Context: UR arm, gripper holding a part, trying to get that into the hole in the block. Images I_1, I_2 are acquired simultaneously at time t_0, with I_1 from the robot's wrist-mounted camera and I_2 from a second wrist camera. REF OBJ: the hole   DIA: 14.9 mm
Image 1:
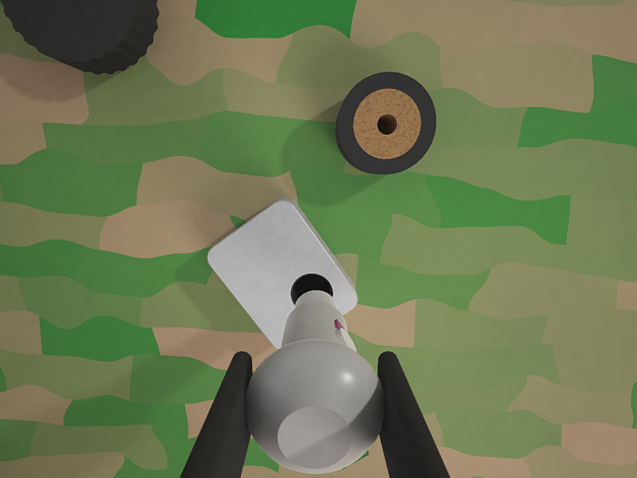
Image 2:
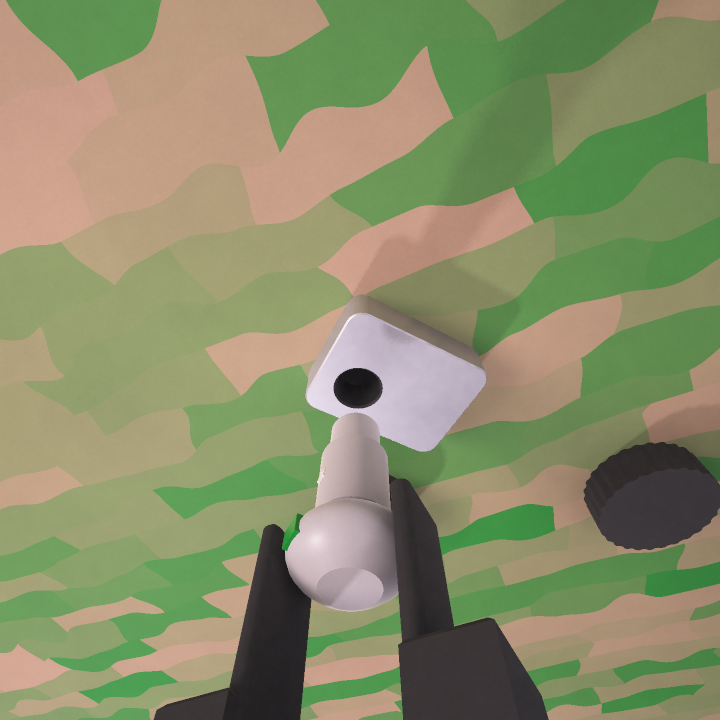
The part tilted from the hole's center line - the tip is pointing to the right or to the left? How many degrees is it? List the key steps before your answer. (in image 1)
Tip at [316, 309]
50 mm back along its center line: [314, 431]
If it were straight, that would be at [316, 420]
The difference has a component of 2.0 px to the left
At about 5.49 px/mm, that's 2.0 / 5.49 = 0.4 mm
Its back end leans asin(0.4 / 50) = 0° that way
So: 0°

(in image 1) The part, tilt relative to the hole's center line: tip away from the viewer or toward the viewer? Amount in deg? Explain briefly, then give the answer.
Tip at [316, 309]
50 mm back along its center line: [314, 431]
If it were straight, that would be at [316, 420]
The difference has a component of 11.2 px away from the viewer
At about 4.82 px/mm, that's 11.2 / 4.82 = 2.3 mm
Its back end leans asin(2.3 / 50) = 3° that way, so its tip points toward the viewer
So: Toward, 3°

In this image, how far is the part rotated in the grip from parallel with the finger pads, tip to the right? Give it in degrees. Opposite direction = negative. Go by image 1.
0

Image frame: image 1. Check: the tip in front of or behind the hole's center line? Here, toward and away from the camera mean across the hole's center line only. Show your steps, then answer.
Image 1: tip at [316, 309], hole at [311, 293]
Image 2: tip at [355, 431], hole at [358, 388]
Let g be the gap along the axis, d the offset away from image 1's camera, and s the offset to the right in image 1
s ≈ 1.5 mm
In image 1 it looks 5.1 mm out along the axis: 0.35 g + 0.94 d - 0.02 s = 5.1
In image 2 it looks 12.6 mm out along the axis: 0.56 g - 0.74 d + 0.37 s = 12.6
Solving: g = 19.2 mm, d = -1.7 mm
So: In front
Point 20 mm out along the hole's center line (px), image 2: [357, 427]
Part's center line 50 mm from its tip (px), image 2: [350, 582]
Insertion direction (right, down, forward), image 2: [0.00, -0.51, 0.86]
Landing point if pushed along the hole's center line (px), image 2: [356, 394]
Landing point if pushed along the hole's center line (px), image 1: [315, 289]
